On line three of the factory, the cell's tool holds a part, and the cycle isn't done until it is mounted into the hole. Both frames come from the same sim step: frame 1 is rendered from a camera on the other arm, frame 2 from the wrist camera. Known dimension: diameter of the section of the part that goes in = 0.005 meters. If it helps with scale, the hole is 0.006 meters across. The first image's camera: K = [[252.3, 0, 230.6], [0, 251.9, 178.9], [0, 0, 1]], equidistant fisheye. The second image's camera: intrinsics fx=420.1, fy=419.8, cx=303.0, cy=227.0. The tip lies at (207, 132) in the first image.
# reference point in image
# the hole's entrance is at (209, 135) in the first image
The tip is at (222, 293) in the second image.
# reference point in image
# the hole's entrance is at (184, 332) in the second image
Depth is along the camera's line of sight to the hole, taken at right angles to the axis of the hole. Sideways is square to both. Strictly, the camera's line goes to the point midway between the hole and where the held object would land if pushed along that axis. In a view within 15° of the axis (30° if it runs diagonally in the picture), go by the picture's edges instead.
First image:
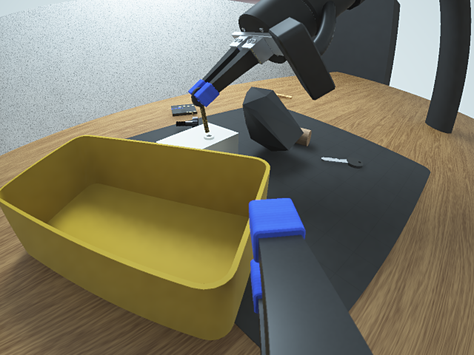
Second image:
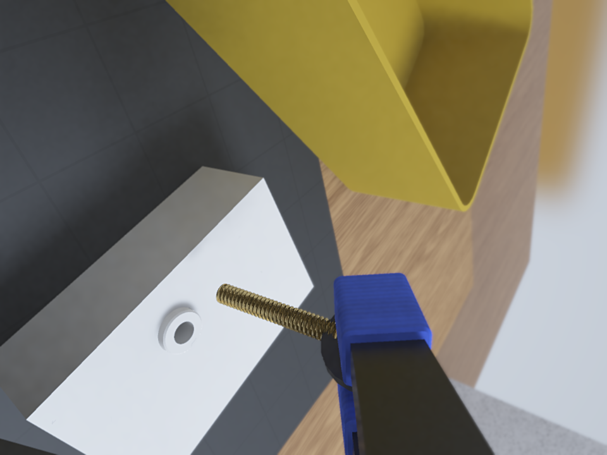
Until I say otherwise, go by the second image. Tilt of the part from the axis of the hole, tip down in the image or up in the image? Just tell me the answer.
down
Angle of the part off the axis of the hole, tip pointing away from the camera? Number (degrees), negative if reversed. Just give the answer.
-8.8
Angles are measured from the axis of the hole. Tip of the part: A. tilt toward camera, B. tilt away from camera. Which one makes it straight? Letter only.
B
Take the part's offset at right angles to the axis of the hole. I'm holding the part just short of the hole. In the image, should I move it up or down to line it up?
down
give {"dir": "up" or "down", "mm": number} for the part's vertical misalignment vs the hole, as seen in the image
{"dir": "up", "mm": 12.3}
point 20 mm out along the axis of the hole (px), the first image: (208, 118)
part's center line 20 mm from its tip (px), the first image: (203, 113)
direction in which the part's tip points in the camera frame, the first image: [0.15, 0.82, 0.55]
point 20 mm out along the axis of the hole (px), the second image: (238, 364)
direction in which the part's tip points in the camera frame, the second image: [-0.87, -0.21, 0.45]
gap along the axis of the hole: 9.7 mm
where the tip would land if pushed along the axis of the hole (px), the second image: (196, 281)
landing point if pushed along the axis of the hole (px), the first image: (207, 140)
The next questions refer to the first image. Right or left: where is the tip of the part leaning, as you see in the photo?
right
